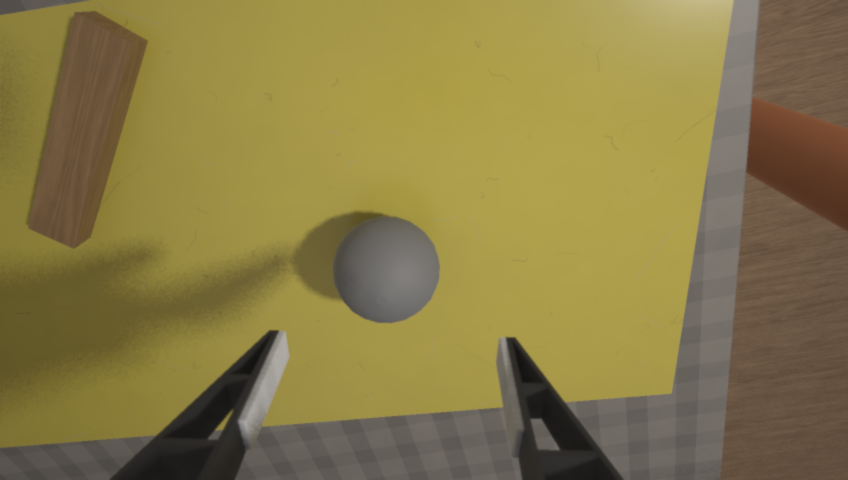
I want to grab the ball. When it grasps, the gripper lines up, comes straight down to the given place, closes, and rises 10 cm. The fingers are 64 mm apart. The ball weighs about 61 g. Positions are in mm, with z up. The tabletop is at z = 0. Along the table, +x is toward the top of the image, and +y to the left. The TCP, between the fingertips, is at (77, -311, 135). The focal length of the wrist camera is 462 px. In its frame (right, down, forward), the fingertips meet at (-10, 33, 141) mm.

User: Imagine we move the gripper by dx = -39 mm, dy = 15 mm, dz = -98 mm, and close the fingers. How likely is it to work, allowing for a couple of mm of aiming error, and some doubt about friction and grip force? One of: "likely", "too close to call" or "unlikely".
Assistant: too close to call
